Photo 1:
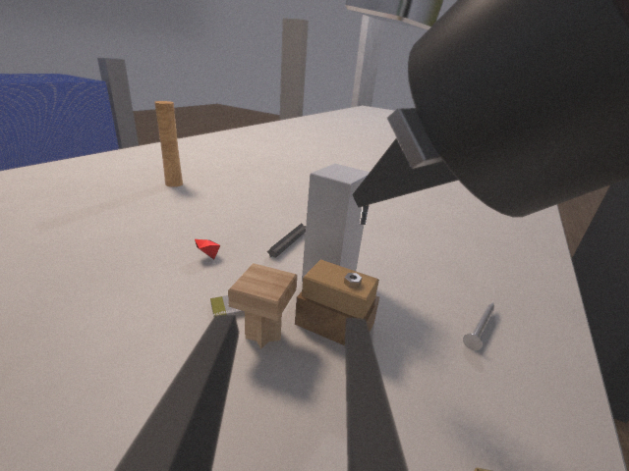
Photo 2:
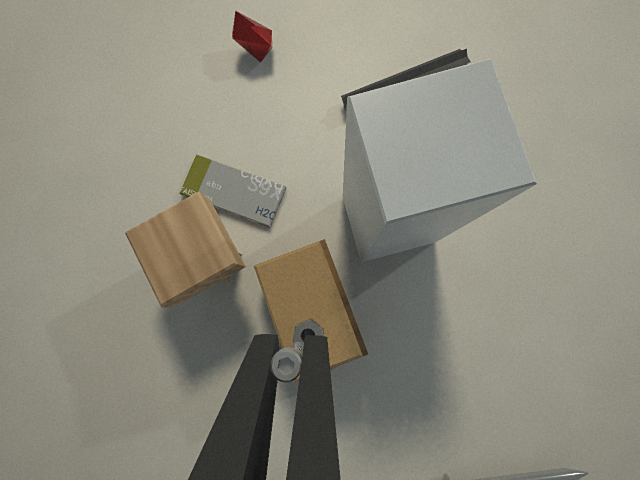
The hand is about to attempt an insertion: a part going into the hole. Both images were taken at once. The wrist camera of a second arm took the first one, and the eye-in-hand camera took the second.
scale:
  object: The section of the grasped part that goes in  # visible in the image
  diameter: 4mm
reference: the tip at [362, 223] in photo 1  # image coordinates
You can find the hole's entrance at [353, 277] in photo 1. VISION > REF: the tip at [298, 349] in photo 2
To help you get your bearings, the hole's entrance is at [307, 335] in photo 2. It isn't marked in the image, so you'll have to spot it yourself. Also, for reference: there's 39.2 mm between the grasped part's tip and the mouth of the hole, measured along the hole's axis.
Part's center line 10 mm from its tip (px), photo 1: [365, 208]
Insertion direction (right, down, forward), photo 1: [-0.08, 0.88, 0.47]
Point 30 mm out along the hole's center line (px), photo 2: [299, 346]
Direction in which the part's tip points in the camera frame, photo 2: [0.04, 0.15, 0.99]
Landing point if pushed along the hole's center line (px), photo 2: [309, 335]
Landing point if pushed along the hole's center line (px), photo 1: [353, 276]
